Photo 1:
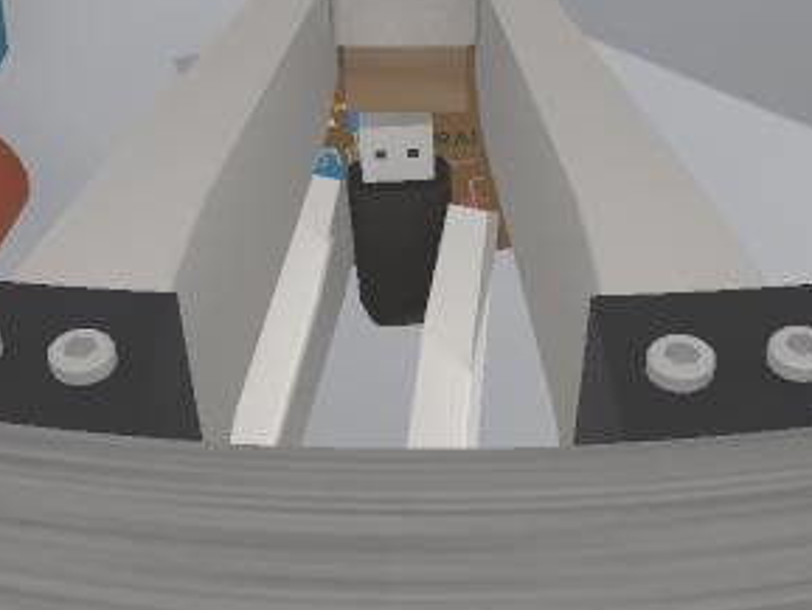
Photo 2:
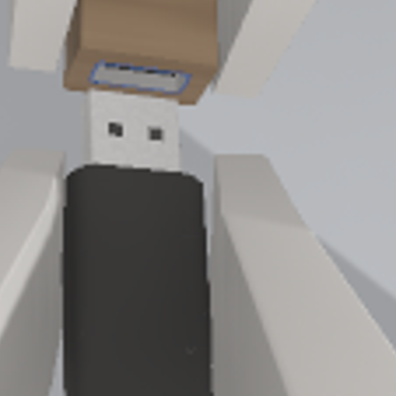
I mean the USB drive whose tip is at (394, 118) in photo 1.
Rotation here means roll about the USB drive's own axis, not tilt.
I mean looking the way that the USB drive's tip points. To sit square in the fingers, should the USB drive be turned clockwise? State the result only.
no
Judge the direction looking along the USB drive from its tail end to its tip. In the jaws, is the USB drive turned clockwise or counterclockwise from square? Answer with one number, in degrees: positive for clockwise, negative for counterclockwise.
18
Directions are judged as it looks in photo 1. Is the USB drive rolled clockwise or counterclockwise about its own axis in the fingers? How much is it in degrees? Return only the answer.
counterclockwise, 18°
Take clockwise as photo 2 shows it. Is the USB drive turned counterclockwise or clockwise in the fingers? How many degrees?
clockwise, 18°
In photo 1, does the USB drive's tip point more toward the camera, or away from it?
toward
